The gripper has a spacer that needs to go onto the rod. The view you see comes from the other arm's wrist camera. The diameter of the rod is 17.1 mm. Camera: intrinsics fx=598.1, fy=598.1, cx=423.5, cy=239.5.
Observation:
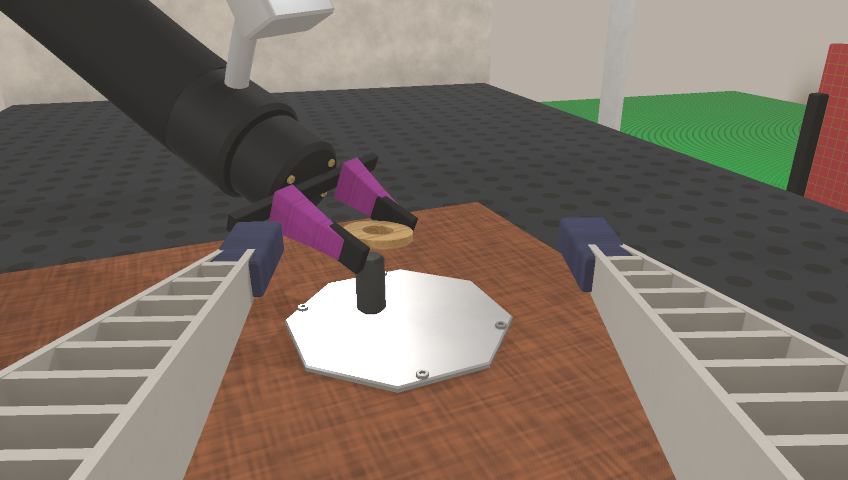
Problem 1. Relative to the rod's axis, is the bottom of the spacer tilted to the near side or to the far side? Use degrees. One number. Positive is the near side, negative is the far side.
5
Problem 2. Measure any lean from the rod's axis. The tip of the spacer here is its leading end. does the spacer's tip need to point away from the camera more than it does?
yes
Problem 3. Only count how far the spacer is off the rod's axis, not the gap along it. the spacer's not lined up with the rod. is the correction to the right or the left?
to the left
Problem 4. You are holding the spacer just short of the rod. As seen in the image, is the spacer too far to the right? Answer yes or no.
Yes
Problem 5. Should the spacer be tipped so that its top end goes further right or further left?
left
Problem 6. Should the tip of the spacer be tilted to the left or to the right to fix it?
The tip should be tilted to the right.
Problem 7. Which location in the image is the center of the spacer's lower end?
x=377, y=238
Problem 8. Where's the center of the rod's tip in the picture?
x=369, y=255
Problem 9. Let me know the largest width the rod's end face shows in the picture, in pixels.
23
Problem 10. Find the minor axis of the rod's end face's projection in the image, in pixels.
9
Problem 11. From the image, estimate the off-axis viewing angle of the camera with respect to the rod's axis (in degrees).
66
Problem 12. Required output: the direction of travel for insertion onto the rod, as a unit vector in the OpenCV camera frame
[0.00, 0.92, 0.38]
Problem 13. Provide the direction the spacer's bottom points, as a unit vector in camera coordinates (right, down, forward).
[-0.06, 0.95, 0.30]
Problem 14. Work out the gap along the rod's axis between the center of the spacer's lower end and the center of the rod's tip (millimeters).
10.9
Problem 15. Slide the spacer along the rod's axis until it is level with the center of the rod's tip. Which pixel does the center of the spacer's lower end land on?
x=378, y=256
